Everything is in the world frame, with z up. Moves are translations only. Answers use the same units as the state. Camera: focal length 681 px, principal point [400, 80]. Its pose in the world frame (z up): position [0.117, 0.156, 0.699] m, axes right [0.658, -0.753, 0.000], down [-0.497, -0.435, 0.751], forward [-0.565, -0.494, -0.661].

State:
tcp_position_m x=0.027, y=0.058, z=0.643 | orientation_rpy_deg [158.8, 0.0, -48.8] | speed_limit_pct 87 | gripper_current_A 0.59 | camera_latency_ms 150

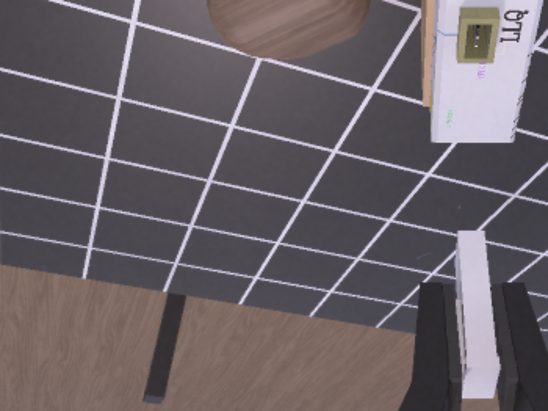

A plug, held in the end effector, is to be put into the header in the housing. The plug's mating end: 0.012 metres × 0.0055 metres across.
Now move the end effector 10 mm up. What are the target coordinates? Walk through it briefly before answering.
Now at x=0.027, y=0.058, z=0.643
Move by x=0.000, y=0.000, z=0.010
x: 0.027 + 0.000 = 0.027
y: 0.058 + 0.000 = 0.058
z: 0.643 + 0.010 = 0.653
So: x=0.027, y=0.058, z=0.653
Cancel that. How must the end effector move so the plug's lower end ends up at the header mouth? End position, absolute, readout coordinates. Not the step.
x=0.039, y=0.062, z=0.593
